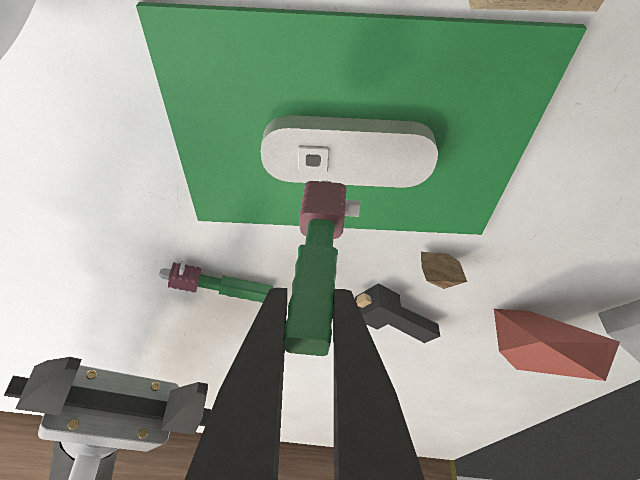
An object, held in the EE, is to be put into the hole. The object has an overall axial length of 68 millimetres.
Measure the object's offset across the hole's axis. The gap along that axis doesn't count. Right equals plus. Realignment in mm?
-6 mm

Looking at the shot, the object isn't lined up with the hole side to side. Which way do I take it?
Left

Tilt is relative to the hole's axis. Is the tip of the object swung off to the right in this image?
Yes.

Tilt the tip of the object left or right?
Left

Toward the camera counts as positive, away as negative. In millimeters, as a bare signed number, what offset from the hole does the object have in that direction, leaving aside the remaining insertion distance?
4

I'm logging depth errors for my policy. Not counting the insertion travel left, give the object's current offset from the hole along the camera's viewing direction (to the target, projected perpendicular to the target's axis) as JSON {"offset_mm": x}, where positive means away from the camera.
{"offset_mm": -4}

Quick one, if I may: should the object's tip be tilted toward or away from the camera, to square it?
Toward

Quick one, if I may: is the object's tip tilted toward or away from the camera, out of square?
Away
